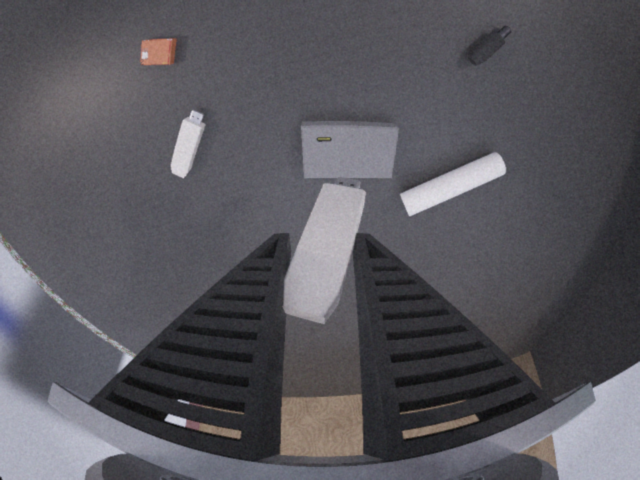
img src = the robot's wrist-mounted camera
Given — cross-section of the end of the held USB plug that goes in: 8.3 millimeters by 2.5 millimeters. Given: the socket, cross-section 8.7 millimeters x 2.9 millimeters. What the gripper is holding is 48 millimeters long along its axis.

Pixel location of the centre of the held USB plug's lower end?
(348, 180)
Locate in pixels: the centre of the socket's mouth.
(324, 139)
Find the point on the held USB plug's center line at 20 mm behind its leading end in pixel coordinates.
(334, 224)
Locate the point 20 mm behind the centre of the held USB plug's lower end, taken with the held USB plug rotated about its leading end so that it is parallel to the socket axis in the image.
(354, 217)
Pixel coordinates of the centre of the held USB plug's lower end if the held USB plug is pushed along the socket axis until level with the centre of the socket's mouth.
(338, 126)
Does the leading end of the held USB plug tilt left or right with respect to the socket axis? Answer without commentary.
Right
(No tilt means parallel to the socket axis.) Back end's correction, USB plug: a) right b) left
a
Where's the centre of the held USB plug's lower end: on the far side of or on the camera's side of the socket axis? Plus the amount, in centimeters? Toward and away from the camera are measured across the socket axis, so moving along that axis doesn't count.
0.71 cm to the camera's side
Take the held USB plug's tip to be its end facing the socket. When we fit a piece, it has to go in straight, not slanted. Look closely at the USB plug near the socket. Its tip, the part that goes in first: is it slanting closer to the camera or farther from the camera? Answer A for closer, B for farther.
A
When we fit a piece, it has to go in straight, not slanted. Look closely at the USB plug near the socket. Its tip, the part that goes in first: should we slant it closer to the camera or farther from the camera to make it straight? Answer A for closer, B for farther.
B
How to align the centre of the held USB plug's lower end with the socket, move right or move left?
Left
